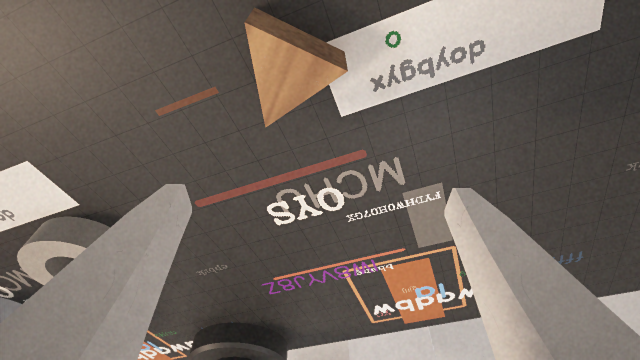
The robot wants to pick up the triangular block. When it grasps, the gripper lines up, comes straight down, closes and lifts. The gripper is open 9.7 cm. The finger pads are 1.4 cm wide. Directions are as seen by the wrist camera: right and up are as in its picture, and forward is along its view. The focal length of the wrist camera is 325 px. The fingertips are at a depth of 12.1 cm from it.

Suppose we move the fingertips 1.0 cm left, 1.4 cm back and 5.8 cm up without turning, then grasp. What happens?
A finger catches its edge, and pushes it aside.
